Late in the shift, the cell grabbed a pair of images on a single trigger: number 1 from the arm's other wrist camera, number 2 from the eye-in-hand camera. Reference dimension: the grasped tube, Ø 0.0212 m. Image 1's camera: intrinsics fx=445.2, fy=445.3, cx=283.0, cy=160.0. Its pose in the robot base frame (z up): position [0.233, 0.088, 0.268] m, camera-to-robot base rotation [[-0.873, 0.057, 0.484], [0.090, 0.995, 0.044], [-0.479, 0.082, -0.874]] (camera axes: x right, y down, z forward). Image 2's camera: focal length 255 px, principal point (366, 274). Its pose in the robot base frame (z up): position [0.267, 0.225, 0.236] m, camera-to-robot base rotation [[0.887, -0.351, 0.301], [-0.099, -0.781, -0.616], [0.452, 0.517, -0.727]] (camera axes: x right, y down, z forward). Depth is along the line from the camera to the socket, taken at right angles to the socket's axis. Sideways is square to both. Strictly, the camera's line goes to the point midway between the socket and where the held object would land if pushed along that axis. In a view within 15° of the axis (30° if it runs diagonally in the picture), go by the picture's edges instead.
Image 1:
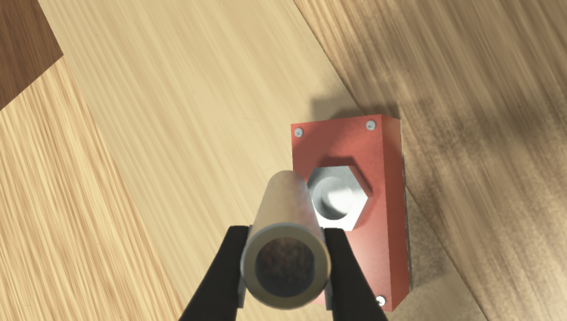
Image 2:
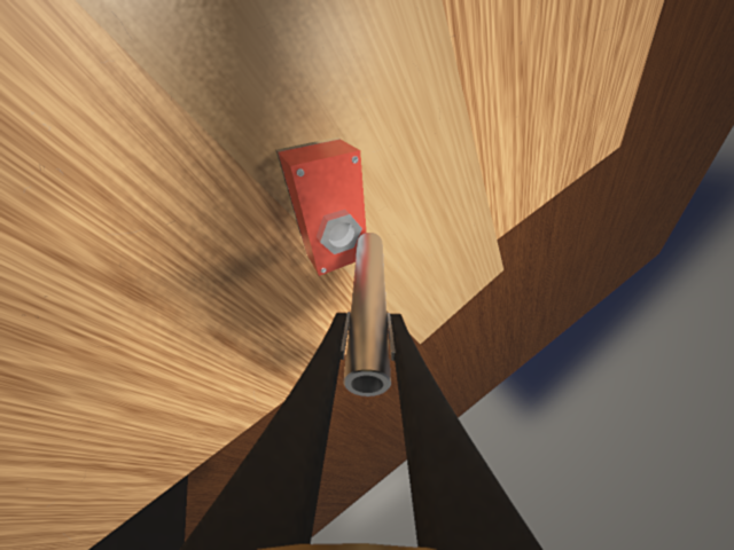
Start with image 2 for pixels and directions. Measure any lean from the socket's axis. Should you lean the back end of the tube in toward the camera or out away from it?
away
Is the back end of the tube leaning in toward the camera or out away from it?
toward
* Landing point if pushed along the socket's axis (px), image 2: (361, 234)
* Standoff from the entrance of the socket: 16.6 mm
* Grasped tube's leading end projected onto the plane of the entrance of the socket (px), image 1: (301, 188)
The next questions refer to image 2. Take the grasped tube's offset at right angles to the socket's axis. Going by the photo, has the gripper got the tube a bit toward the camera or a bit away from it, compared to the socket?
A bit away from the camera, 13.6 mm.
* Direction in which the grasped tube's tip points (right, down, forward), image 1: [0.01, -0.08, 1.00]
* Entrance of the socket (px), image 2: (341, 235)
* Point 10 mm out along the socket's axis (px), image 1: (324, 200)
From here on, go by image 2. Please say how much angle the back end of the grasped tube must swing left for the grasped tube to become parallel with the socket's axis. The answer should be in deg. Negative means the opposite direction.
-21.2
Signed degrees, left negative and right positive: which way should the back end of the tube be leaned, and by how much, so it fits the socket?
+21.2°
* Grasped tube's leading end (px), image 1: (287, 190)
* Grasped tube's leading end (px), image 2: (370, 243)
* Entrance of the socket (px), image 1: (332, 198)
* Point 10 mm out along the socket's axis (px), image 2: (346, 240)
